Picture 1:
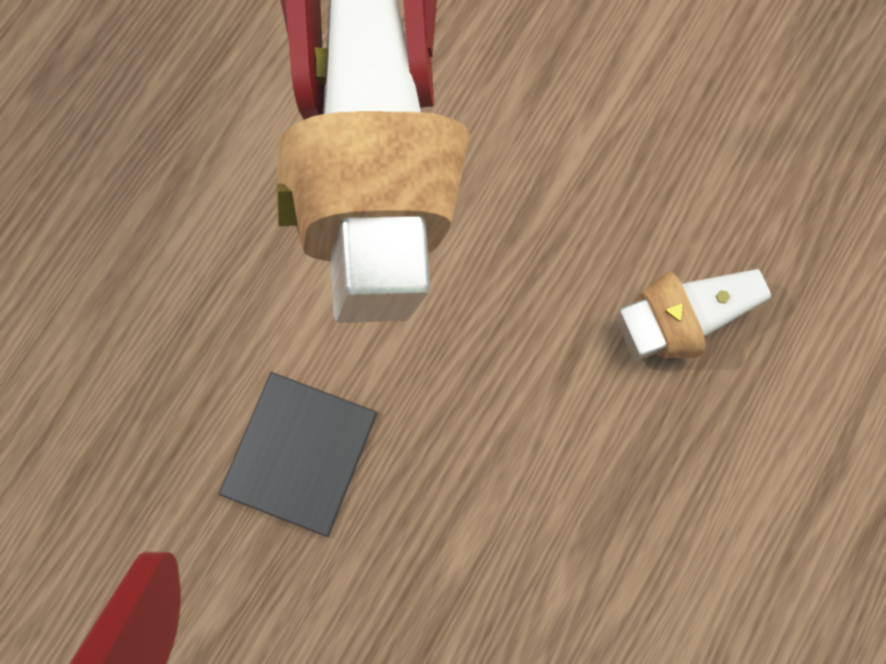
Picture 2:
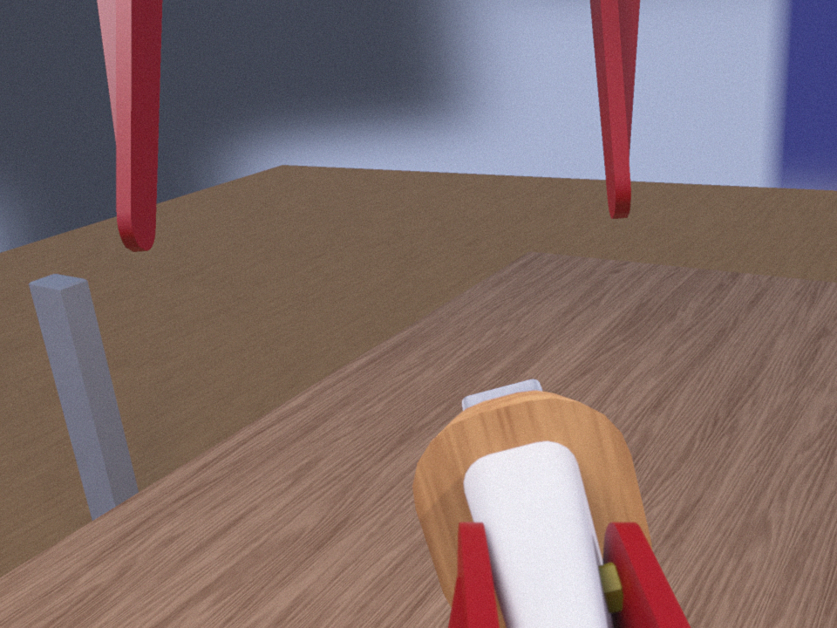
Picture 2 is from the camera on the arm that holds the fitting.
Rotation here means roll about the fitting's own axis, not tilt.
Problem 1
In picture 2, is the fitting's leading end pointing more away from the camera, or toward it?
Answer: away

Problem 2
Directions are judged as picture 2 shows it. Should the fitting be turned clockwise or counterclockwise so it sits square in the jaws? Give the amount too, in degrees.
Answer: clockwise, 16°

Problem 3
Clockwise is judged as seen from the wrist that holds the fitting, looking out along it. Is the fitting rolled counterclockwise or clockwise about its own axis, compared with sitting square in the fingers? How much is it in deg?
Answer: counterclockwise, 16°

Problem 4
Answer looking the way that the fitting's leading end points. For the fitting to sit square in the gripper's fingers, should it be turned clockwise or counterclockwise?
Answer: clockwise

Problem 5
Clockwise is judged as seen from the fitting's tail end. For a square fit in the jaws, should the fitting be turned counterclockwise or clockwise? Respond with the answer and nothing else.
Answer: clockwise
